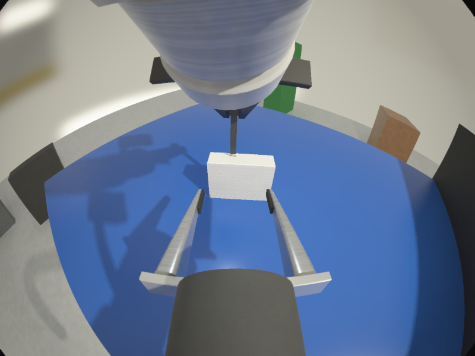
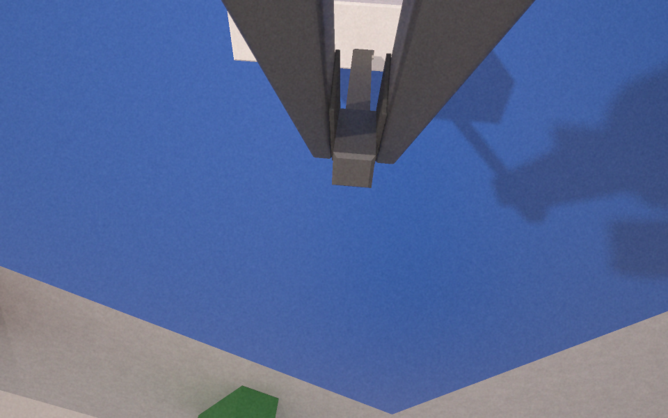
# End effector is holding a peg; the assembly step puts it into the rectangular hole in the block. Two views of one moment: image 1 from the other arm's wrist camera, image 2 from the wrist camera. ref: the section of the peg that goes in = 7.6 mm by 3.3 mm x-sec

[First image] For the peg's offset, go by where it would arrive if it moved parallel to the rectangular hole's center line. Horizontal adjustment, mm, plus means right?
-0.7 mm
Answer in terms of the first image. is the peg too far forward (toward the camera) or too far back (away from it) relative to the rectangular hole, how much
too far forward, 1.9 mm
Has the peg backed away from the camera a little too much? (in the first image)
No
